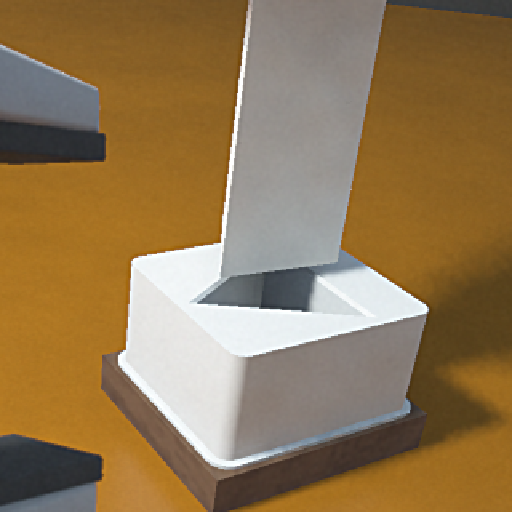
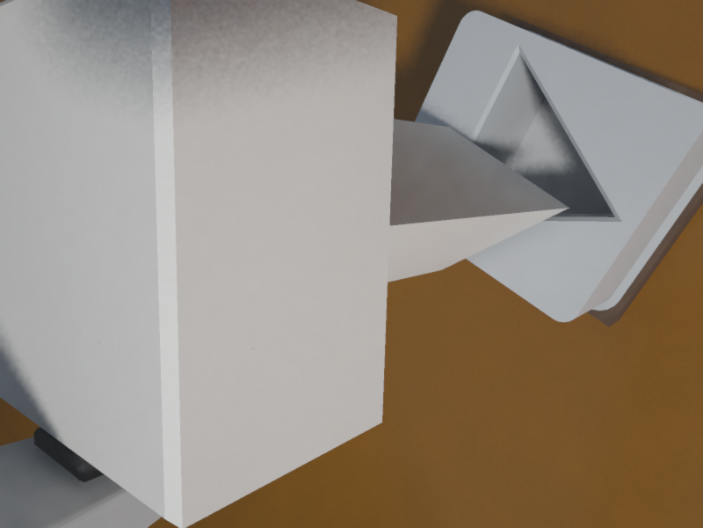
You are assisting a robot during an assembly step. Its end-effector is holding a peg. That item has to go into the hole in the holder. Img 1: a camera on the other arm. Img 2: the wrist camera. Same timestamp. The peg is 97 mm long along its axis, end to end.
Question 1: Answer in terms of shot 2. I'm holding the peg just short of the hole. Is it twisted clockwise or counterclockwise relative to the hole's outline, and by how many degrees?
Counterclockwise, 26 degrees.

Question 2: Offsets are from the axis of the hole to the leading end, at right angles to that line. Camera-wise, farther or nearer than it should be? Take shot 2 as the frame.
Farther

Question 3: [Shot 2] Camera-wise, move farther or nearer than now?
Nearer

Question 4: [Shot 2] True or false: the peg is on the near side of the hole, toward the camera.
False

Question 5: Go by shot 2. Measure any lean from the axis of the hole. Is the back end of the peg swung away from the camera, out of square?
Yes

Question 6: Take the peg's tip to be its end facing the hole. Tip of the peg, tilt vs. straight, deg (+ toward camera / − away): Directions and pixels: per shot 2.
2°

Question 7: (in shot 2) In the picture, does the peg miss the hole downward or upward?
It misses downward in the picture.
